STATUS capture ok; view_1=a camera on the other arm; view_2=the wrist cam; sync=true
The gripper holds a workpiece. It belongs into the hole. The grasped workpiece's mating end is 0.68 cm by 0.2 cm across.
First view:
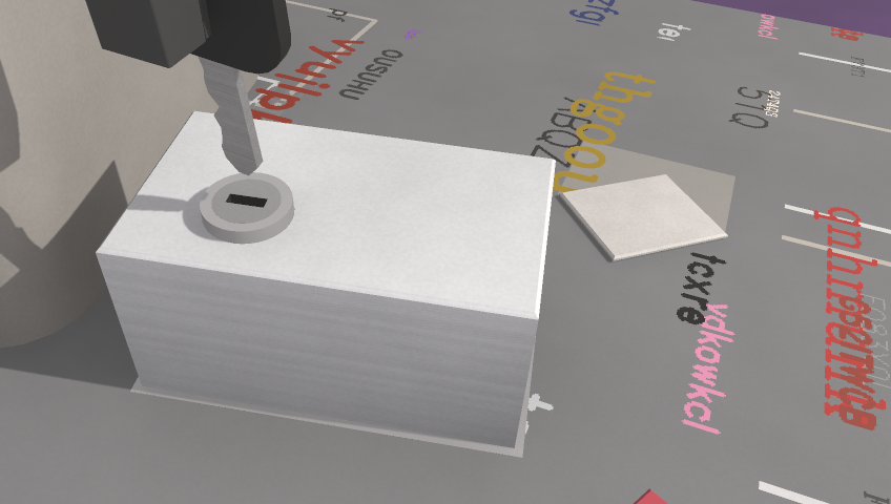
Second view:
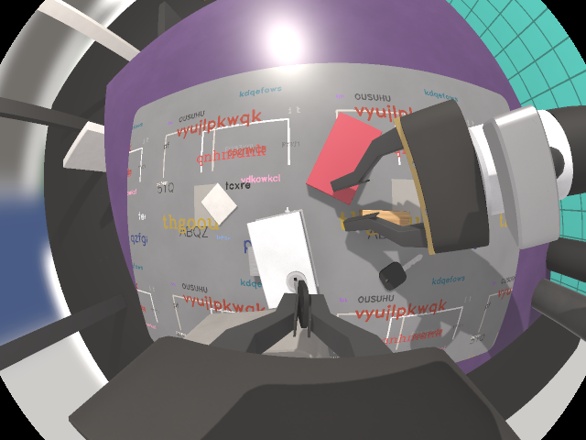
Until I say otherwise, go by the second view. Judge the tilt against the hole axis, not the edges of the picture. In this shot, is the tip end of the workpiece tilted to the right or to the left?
It's tilted to the left.
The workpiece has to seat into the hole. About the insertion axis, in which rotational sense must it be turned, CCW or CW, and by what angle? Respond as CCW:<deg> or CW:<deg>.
CCW:14
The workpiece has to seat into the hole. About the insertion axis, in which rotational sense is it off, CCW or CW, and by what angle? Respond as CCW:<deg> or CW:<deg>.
CW:14
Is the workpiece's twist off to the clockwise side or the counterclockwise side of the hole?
clockwise
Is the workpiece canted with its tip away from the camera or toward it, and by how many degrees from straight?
Tip away from the camera, 4°
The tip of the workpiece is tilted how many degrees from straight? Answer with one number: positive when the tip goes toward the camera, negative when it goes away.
-4°
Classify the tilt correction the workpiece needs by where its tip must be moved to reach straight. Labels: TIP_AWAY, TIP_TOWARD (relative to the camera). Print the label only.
TIP_TOWARD
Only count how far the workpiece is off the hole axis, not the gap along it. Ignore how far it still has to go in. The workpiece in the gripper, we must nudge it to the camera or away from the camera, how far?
Away from the camera, 0.9 mm.
